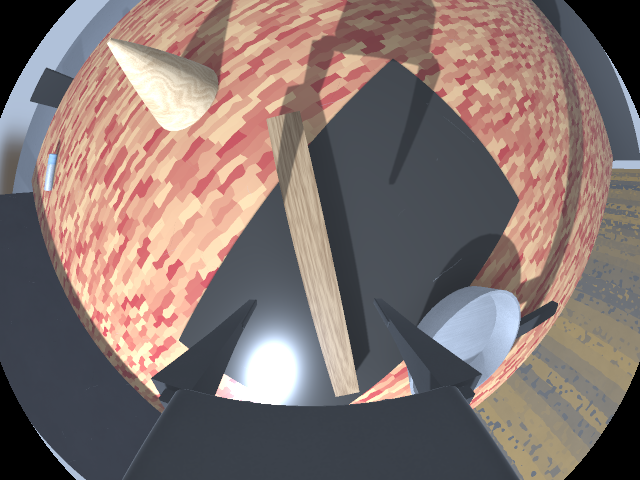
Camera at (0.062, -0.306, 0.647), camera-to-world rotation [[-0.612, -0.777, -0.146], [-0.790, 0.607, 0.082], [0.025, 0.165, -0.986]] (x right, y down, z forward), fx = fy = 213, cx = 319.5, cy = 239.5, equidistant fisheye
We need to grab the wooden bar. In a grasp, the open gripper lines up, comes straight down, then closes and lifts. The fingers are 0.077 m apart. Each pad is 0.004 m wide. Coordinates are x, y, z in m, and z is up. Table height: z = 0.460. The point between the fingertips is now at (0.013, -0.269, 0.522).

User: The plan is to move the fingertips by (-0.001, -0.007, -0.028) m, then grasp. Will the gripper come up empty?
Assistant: Yes.

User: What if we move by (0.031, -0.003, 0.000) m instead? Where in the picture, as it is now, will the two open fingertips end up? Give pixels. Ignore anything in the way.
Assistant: (229, 262) and (351, 262)

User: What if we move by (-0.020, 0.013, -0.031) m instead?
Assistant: (271, 311) and (363, 309)

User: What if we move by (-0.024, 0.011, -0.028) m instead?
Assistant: (275, 314) and (369, 313)
